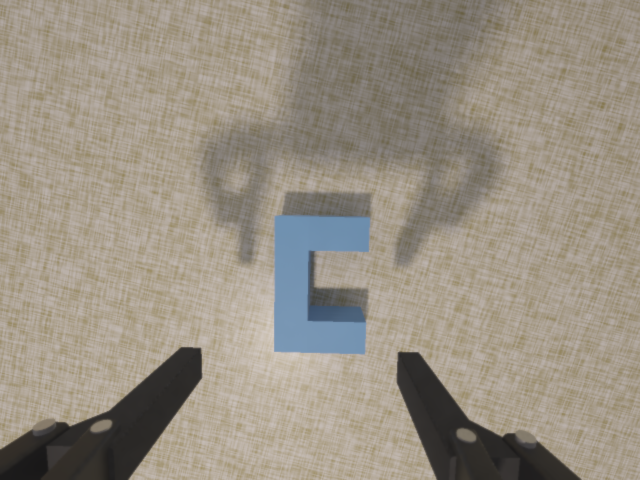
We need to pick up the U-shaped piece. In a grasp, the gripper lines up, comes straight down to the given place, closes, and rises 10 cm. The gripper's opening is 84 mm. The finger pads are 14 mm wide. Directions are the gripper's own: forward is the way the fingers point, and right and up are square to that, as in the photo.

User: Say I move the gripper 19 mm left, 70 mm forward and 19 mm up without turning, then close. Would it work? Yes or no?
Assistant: Yes

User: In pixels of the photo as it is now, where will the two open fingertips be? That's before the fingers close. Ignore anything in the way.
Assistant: [214, 280] and [343, 283]

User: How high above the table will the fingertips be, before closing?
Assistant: 9 mm

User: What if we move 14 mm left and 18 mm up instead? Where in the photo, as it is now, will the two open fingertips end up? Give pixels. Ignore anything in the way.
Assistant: [168, 323] and [366, 327]

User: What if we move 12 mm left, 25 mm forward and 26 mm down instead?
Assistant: [198, 386] and [359, 390]
